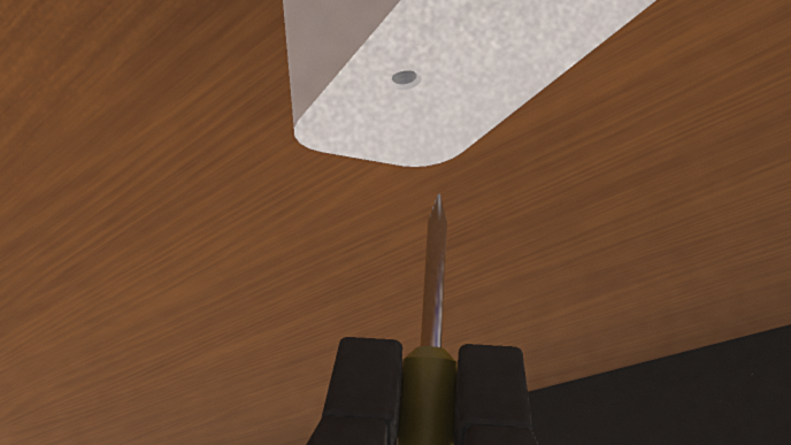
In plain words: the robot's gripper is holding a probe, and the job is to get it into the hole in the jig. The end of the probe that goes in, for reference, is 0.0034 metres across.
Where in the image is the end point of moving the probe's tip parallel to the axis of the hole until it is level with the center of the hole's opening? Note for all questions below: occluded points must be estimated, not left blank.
(419, 79)
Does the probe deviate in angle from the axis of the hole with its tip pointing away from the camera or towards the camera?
towards
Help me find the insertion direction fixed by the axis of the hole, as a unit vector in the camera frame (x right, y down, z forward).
[-0.14, -0.92, 0.38]
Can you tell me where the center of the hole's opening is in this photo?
(404, 80)
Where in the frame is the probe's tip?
(439, 194)
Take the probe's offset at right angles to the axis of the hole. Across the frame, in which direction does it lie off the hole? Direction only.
right
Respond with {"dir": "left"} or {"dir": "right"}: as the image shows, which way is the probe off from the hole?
{"dir": "right"}
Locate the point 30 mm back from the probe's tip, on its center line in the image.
(429, 371)
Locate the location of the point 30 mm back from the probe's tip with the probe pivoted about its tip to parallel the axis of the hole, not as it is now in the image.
(467, 367)
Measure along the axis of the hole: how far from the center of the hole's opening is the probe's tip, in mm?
23 mm
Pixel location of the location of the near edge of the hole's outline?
(403, 73)
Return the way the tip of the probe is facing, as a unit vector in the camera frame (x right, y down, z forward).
[0.06, -0.95, 0.32]
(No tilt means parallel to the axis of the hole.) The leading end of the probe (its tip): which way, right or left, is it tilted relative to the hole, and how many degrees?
Right, 12°
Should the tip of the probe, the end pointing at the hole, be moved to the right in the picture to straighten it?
No
